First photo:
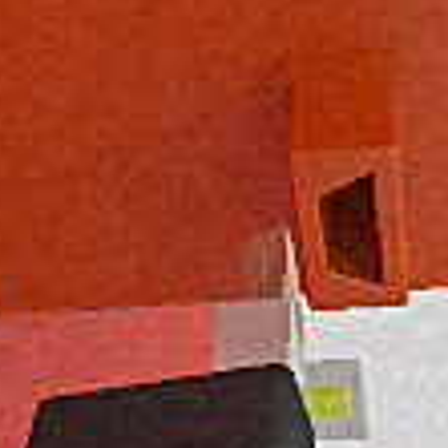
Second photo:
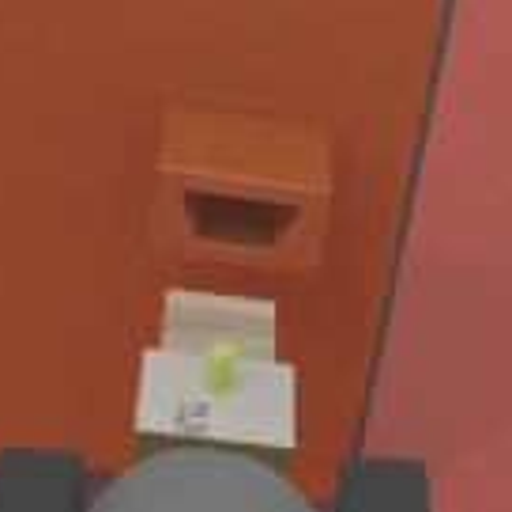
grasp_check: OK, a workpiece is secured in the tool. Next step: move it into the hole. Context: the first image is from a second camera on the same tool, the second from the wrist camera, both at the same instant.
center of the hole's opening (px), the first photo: [350, 235]
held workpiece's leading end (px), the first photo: [274, 271]
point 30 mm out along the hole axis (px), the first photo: [349, 416]
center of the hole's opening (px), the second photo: [238, 223]
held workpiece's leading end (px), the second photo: [218, 312]
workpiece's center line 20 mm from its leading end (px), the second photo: [214, 408]
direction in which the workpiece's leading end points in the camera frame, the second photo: [-0.01, -0.53, 0.85]
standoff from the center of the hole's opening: 7.2 mm
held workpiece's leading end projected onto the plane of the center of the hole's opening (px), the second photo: [221, 281]
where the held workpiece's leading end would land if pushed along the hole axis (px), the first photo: [277, 232]
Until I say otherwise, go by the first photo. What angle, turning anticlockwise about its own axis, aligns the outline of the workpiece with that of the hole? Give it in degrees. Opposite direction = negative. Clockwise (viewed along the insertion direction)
-0.7
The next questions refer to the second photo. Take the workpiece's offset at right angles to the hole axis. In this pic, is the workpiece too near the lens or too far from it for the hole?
Too far
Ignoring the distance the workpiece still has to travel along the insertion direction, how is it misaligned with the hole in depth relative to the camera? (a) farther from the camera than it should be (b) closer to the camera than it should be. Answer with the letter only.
a
